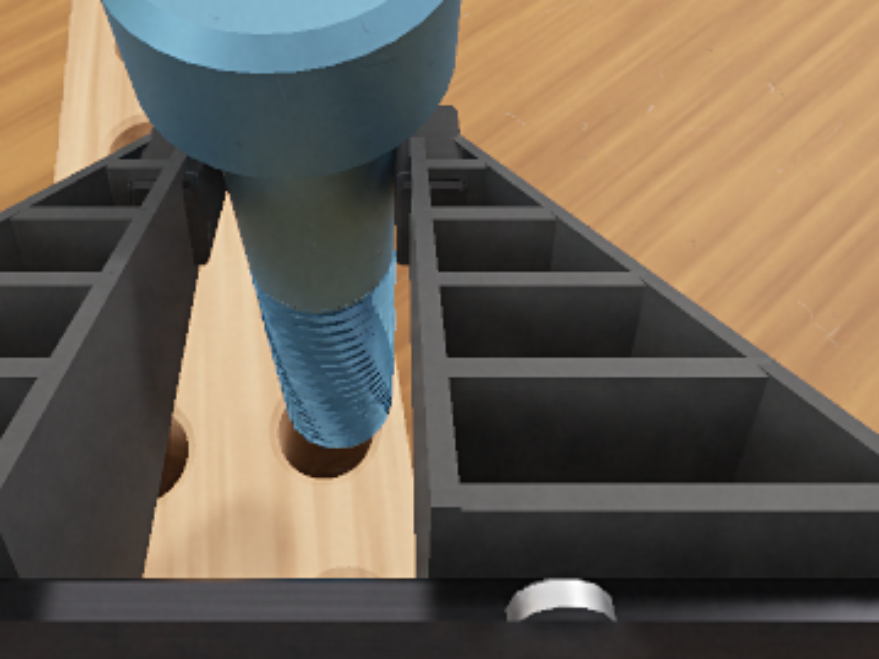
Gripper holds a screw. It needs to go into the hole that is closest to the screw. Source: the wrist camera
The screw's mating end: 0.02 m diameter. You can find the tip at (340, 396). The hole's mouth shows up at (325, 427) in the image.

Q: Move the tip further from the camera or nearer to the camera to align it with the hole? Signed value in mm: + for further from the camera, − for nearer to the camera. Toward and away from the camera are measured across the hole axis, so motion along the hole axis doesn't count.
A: +4.6
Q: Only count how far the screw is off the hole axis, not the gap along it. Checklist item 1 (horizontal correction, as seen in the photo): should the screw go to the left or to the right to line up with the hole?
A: Left
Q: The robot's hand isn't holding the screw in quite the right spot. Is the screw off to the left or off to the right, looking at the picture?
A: It's off to the right.
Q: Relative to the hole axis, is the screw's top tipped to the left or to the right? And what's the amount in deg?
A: 0.0 deg
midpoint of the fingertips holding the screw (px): (310, 143)
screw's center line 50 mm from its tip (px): (323, 269)
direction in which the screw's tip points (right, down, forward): [0.00, 0.58, 0.81]
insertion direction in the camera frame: [0.00, 0.58, 0.81]
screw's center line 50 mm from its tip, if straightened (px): (323, 269)
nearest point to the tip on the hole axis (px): (316, 376)
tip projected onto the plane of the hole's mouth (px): (346, 445)
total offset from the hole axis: 5.9 mm
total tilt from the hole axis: 0.0 deg
